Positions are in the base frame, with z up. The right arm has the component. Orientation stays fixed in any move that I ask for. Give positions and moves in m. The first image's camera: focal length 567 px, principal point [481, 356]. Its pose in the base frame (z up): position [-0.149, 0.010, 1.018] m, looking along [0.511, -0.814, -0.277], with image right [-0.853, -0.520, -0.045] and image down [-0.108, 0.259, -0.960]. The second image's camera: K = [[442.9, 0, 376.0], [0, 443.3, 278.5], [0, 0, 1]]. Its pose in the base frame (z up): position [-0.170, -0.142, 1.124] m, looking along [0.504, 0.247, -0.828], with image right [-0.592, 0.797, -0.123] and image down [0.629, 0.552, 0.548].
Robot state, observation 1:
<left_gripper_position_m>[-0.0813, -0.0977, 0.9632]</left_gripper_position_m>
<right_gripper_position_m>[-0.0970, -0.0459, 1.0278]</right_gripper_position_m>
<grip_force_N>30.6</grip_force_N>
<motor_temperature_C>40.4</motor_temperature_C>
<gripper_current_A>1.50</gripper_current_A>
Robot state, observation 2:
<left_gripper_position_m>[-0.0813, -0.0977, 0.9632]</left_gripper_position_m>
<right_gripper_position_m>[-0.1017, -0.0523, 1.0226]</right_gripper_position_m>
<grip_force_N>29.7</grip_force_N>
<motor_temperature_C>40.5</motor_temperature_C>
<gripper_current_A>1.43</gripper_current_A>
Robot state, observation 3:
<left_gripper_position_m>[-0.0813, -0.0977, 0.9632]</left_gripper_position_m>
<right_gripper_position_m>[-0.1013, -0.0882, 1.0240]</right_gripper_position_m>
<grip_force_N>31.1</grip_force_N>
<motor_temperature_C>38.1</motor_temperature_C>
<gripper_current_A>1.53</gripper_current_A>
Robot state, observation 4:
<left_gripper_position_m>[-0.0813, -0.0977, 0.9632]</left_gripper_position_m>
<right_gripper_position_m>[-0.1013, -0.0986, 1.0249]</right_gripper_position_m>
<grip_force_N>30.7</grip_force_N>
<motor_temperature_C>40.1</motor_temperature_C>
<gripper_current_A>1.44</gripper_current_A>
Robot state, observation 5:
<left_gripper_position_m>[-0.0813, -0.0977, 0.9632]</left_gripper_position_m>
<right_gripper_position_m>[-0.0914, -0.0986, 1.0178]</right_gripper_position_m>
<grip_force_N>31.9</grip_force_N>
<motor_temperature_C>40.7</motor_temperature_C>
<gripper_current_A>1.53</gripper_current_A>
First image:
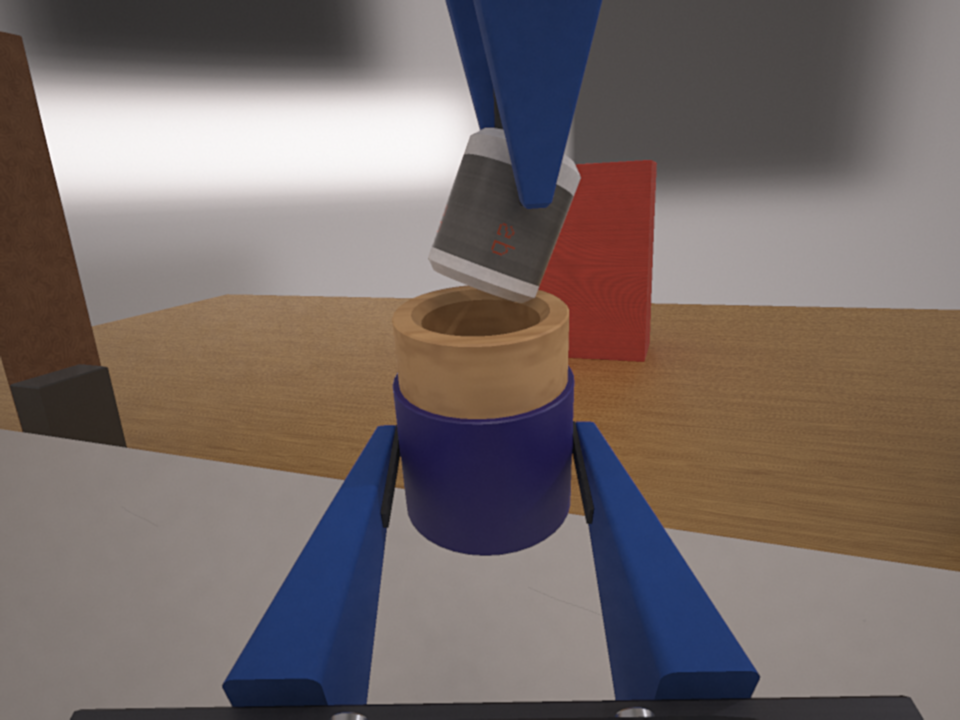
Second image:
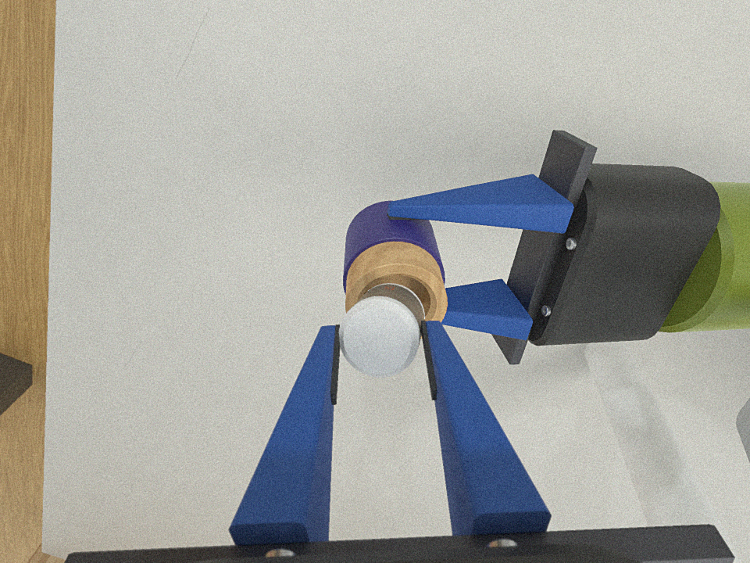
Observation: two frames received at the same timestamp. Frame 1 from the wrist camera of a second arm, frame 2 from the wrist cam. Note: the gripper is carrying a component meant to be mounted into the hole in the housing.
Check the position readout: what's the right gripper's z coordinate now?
1.0178
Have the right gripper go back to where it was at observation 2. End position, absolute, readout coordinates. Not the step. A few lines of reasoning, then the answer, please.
Now at [-0.0914, -0.0986, 1.0178]
Move by [-0.0103, 0.0463, 0.0048]
x: -0.0914 - 0.0103 = -0.1017
y: -0.0986 + 0.0463 = -0.0523
z: 1.0178 + 0.0048 = 1.0226
=> [-0.1017, -0.0523, 1.0226]
